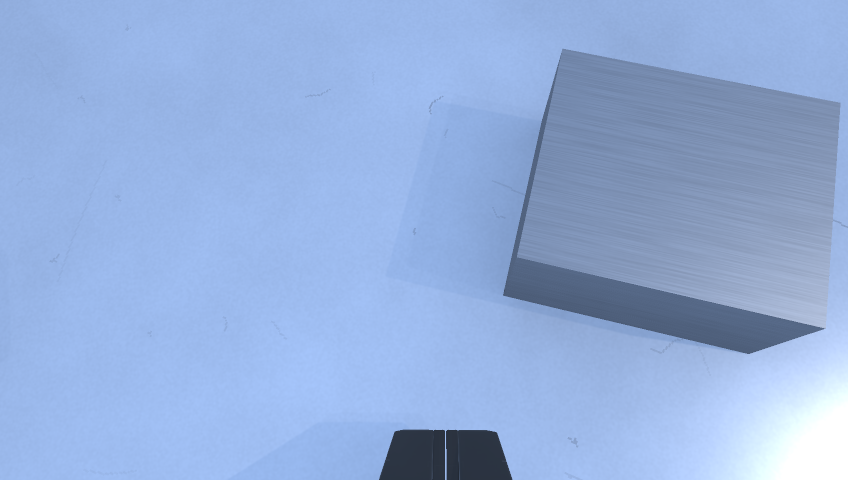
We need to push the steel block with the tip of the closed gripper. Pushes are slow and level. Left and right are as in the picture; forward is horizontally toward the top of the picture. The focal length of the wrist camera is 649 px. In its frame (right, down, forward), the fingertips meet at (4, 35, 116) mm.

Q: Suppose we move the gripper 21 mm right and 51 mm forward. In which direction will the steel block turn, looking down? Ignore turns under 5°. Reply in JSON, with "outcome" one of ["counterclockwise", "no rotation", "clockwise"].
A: {"outcome": "clockwise"}

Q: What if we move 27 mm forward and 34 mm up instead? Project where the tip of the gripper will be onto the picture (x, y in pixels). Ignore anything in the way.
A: (443, 232)

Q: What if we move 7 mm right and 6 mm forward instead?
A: (483, 401)

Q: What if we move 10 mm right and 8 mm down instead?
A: (500, 438)
